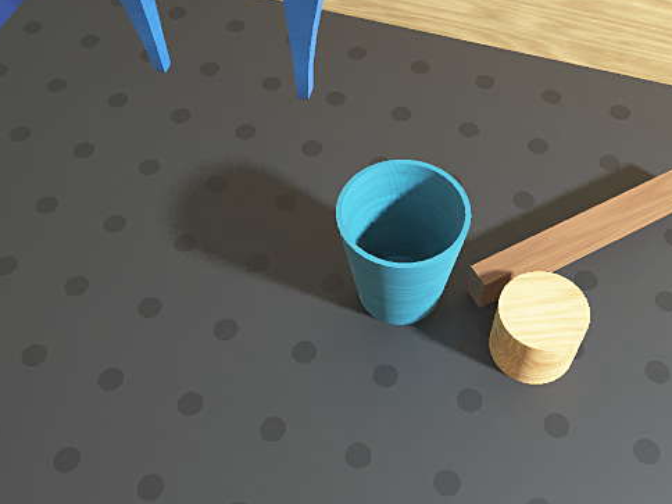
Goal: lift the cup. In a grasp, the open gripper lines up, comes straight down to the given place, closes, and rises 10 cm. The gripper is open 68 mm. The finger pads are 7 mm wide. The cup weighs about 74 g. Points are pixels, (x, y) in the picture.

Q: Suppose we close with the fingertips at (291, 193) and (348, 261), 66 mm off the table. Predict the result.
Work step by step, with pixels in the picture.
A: Way in: a finger hits the cup at (352, 240).
Answer: A finger hits the cup on the way in.
